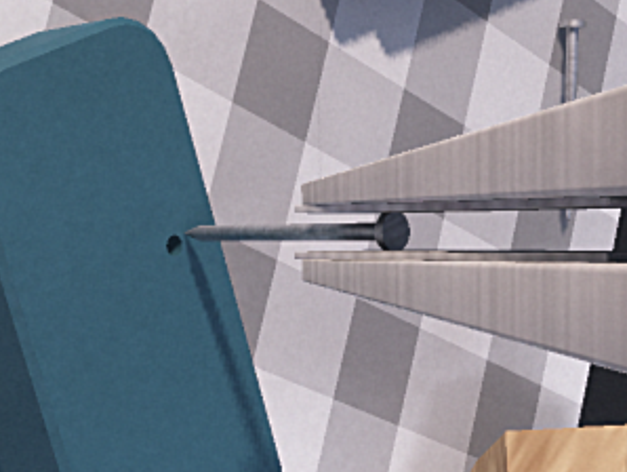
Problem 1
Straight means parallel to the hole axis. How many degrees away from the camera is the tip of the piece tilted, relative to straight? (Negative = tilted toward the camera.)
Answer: 2°
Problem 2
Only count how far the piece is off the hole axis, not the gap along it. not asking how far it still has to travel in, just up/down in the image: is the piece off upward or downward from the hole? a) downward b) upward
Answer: b
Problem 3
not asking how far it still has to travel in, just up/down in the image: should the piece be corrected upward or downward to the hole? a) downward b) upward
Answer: a
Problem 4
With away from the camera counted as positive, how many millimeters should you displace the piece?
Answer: -1.6 mm
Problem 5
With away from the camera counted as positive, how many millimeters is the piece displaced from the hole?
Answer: 1.6 mm
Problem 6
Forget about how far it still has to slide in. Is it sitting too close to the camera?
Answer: No
